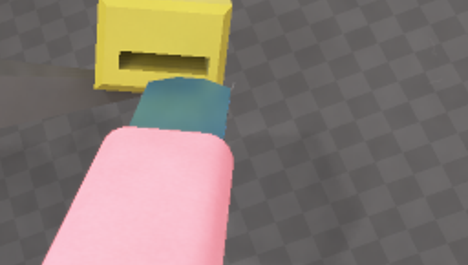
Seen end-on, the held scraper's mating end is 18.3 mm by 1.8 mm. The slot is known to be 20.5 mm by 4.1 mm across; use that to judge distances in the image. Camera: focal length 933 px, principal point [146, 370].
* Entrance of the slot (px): [164, 63]
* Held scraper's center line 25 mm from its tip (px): [182, 110]
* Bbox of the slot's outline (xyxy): [118, 50, 210, 75]
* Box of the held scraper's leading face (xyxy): [177, 76, 206, 83]
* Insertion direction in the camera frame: [-0.02, -0.55, 0.84]
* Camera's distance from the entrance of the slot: 22.3 cm
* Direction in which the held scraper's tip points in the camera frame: [0.11, -0.52, 0.85]
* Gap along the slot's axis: 1 mm
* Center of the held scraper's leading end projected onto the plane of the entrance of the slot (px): [191, 79]
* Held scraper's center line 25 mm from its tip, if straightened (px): [198, 114]
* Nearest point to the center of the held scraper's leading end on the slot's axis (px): [164, 63]
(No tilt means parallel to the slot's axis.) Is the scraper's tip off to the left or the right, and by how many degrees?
The right, 7°
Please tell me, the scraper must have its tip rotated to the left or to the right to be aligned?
To the left.
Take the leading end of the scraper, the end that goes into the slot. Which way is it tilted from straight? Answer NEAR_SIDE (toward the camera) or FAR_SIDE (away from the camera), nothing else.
FAR_SIDE
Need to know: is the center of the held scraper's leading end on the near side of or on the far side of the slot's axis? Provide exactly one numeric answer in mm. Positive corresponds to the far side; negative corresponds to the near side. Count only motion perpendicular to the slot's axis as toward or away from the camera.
5
